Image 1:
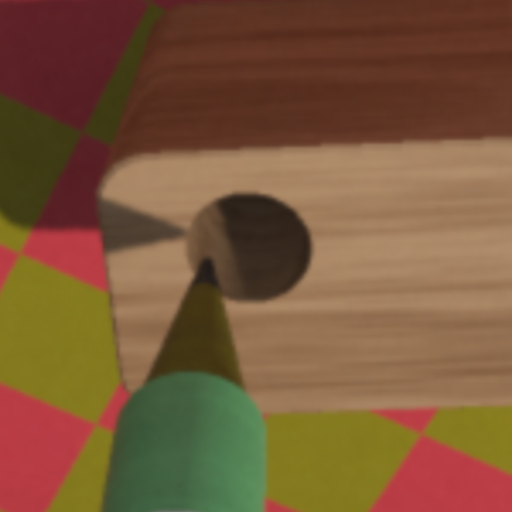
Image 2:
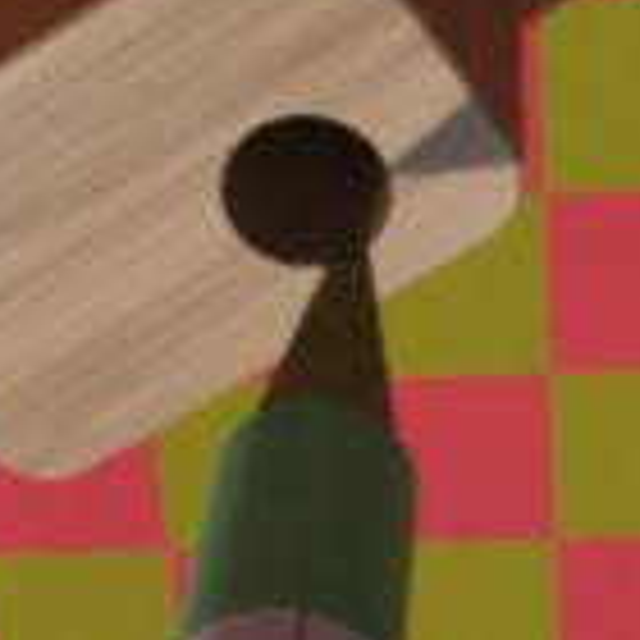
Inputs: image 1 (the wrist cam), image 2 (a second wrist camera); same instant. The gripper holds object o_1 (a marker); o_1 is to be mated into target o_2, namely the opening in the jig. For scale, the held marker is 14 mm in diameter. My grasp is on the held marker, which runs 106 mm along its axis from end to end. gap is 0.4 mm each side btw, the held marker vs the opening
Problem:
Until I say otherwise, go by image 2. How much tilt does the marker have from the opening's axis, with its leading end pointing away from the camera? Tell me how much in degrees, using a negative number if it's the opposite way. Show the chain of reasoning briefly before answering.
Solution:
If it were straight, the marker would be seen about 29° from end-on
It's seen about 32° from end-on
Its tail end leans 32 - 29 = 3° further from the camera, so its leading end points nearer to the camera
So: -3
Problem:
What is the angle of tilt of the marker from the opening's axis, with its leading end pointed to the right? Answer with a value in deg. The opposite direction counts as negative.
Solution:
1
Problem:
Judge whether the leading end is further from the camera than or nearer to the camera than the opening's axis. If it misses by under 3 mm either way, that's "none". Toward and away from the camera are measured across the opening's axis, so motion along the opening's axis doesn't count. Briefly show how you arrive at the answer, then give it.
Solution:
Image 2: leading end at [356, 226], opening at [306, 192]
Image 1: leading end at [206, 262], opening at [248, 248]
Let g be the gap along the axis, d the offset away from image 2's camera, and s the offset to the right in image 2
s ≈ 4.5 mm
In image 2 it looks 2.0 mm out along the axis: 0.47 g + 0.88 d - 0.02 s = 2.0
In image 1 it looks 2.1 mm out along the axis: 0.51 g - 0.74 d - 0.45 s = 2.1
Solving: g = 6.5 mm, d = -1.1 mm
So: none
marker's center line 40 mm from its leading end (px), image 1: [186, 482]
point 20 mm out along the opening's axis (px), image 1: [235, 345]
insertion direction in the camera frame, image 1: [0.02, -0.40, 0.91]
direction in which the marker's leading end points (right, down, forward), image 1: [-0.03, -0.37, 0.93]
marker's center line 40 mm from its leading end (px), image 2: [306, 551]
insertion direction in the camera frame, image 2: [0.02, -0.40, 0.91]
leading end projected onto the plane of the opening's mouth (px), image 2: [361, 188]
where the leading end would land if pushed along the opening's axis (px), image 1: [212, 233]
